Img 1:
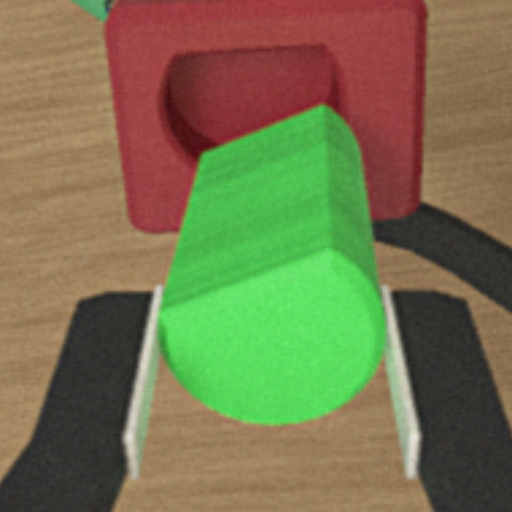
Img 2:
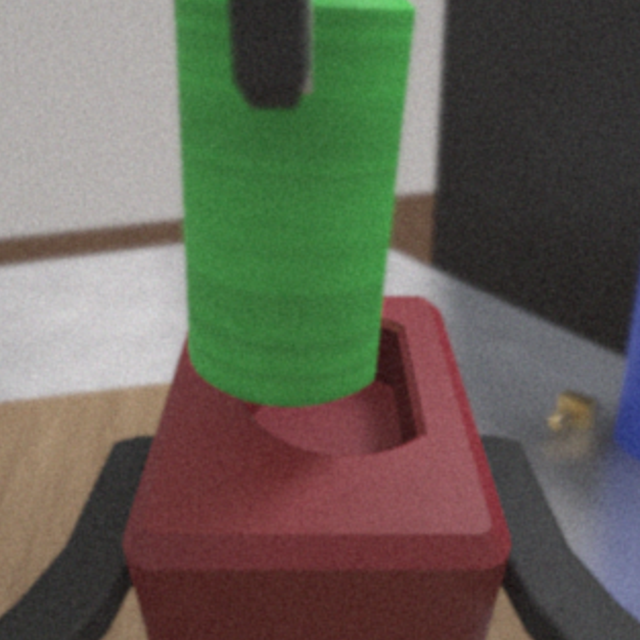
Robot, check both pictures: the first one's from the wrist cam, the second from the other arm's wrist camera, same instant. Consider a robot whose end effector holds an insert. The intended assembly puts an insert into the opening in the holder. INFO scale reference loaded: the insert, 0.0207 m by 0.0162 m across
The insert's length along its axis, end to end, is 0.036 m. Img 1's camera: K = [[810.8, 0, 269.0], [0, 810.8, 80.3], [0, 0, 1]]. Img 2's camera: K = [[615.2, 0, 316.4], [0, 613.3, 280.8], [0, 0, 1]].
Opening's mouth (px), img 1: (253, 105)
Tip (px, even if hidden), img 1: (281, 164)
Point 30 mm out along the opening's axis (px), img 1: (263, 233)
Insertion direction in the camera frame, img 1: [-0.05, -0.39, 0.92]
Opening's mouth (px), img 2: (343, 373)
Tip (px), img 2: (287, 354)
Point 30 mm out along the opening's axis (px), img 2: (351, 115)
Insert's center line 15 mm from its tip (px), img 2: (293, 222)
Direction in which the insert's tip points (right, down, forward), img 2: [-0.05, 0.90, 0.44]
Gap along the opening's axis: 5.2 mm
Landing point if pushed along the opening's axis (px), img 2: (288, 391)
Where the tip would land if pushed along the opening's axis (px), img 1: (278, 145)

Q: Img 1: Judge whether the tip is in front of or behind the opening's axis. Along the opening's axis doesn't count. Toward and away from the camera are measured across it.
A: Behind

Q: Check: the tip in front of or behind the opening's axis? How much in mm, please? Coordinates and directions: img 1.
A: Behind, 6.4 mm

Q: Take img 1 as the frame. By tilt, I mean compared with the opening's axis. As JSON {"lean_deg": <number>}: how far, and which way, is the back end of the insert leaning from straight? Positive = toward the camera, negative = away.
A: {"lean_deg": 3}

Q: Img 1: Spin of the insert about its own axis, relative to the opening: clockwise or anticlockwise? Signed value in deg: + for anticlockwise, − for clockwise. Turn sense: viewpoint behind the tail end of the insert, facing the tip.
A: 22

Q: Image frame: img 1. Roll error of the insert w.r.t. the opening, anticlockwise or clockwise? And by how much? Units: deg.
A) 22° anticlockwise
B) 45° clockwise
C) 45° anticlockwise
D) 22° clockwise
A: A

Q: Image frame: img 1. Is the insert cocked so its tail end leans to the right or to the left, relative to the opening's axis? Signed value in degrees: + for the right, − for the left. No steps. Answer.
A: -5
